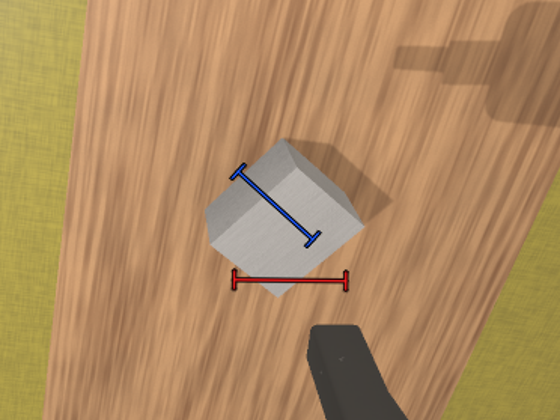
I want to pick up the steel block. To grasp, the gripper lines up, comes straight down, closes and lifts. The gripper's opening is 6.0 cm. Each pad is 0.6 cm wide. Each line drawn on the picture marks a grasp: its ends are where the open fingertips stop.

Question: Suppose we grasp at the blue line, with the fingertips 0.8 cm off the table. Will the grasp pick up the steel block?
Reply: Yes.
